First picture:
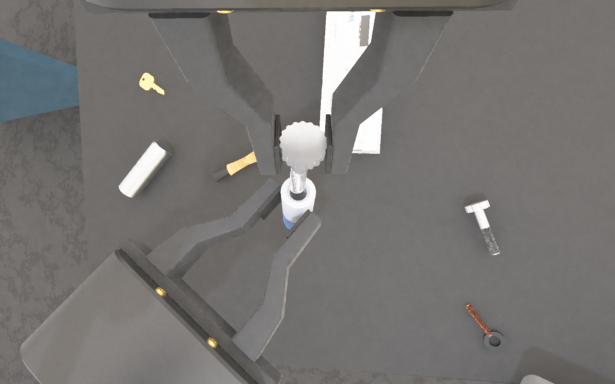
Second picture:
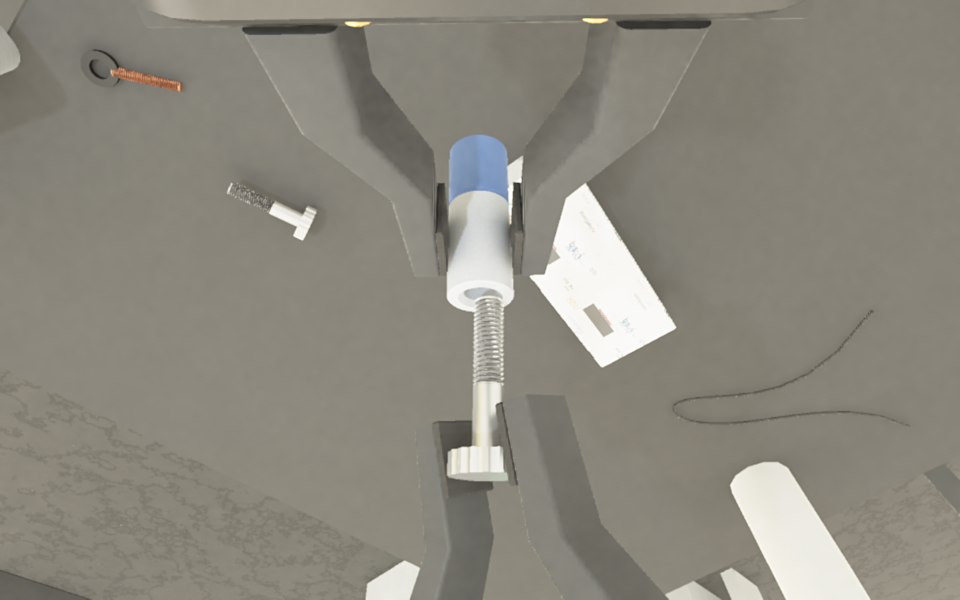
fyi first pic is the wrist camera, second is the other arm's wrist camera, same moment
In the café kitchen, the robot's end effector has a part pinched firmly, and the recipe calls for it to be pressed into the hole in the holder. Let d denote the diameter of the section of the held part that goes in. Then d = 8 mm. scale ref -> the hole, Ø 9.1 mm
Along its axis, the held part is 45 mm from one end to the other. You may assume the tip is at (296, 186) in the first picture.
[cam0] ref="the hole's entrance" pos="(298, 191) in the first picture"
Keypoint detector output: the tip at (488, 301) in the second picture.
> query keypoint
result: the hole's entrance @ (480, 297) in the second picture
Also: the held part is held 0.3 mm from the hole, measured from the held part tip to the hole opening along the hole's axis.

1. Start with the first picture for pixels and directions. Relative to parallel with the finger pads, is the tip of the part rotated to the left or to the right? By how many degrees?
Left, 5 deg
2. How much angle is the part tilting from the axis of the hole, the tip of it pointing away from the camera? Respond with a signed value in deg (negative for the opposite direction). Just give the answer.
-1
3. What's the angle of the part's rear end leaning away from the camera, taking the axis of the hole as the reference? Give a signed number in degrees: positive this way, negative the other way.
1
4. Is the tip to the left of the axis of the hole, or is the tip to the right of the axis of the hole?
Left
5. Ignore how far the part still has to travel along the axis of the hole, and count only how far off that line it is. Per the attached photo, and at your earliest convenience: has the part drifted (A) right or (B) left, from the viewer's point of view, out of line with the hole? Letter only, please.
B
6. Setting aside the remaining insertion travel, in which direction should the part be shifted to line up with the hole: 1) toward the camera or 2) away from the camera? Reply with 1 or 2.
1
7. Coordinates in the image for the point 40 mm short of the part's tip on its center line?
(302, 149)
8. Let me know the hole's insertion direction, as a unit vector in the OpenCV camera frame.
[-0.04, 0.35, 0.94]
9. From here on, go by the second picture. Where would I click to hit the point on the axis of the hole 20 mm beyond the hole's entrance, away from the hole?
(481, 368)
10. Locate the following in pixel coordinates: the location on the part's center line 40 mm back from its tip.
(488, 453)
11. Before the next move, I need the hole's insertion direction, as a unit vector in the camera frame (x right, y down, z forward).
[-0.01, -0.89, 0.46]
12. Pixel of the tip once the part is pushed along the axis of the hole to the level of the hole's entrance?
(488, 300)
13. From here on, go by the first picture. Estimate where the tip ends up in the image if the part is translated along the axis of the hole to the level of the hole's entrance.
(296, 186)
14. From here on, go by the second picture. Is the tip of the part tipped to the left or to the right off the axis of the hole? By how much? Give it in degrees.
Right, 1 deg
